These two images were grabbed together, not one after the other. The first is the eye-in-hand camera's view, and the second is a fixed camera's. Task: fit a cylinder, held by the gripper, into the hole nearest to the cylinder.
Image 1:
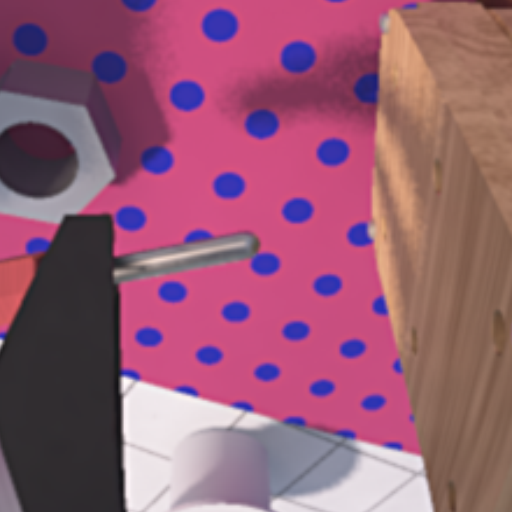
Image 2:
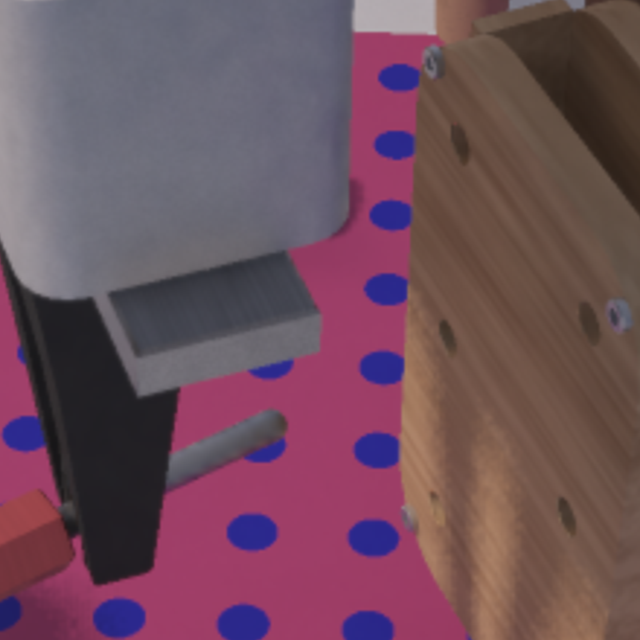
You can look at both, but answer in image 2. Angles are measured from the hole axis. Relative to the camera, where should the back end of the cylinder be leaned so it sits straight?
Away from the camera
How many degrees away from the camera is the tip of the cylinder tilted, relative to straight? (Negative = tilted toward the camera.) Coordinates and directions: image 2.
7°
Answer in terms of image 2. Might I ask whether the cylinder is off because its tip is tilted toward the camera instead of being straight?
No
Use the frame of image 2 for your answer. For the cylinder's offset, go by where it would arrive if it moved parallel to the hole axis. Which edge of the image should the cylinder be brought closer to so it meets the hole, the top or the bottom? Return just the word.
top
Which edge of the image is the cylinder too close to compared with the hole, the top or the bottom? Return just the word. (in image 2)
bottom
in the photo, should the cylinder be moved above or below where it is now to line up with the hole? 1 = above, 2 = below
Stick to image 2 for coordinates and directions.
1
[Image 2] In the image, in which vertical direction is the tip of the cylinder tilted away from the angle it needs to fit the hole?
Up
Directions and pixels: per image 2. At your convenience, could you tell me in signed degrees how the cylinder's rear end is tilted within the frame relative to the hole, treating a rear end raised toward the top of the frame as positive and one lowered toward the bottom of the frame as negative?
-8°
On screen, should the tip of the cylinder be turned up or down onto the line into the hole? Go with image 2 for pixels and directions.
down
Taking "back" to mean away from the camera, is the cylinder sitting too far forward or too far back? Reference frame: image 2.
too far forward
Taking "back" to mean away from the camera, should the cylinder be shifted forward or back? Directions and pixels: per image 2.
back
